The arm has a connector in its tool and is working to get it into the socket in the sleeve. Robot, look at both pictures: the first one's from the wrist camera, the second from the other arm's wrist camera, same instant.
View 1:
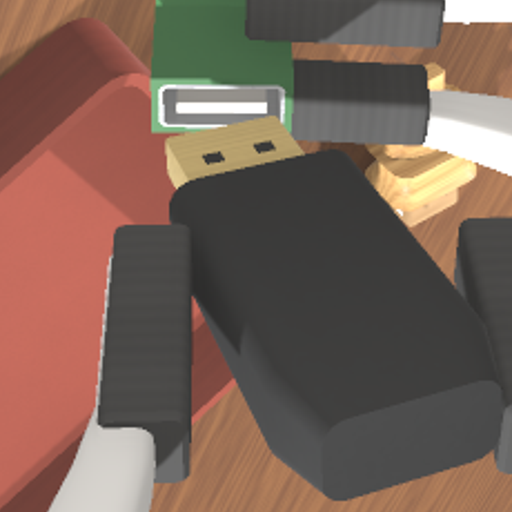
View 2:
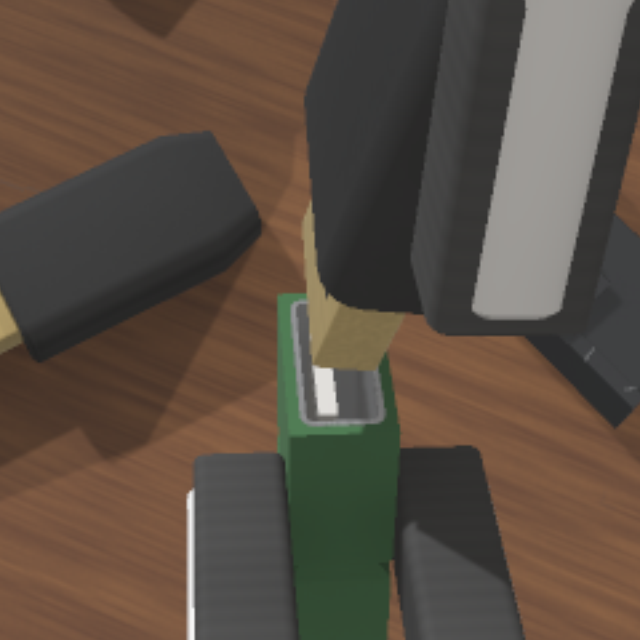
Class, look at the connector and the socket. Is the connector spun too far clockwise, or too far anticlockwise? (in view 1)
anticlockwise
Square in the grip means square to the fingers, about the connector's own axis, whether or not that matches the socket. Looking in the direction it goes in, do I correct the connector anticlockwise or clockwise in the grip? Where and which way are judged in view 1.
clockwise
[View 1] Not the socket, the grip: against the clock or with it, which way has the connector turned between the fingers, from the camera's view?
against
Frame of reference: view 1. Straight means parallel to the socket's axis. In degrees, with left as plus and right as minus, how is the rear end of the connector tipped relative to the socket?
-18.1°
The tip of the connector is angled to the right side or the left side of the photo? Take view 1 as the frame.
It is angled to the left side.
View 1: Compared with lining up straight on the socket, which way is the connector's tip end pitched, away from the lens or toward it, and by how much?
Away from the lens, 11.6°
